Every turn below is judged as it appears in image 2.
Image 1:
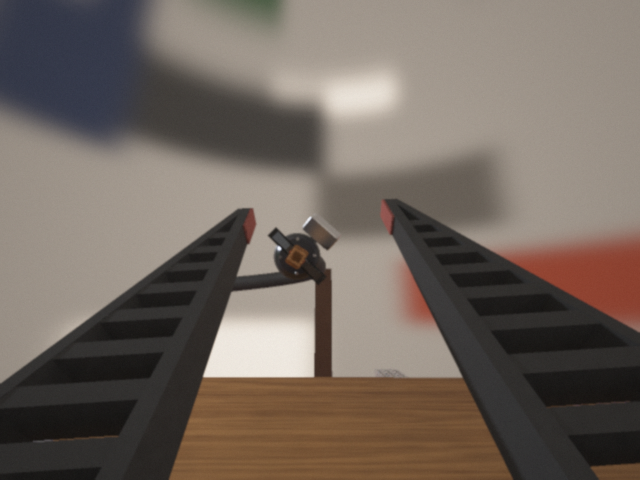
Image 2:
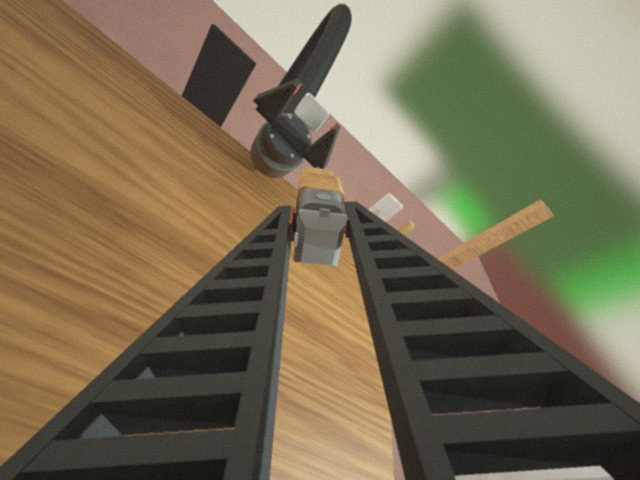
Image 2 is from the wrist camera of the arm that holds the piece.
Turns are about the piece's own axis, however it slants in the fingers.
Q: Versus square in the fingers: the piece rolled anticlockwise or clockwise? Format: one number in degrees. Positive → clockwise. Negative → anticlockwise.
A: 12

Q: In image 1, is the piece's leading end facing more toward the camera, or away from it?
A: toward

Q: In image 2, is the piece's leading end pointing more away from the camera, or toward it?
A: away
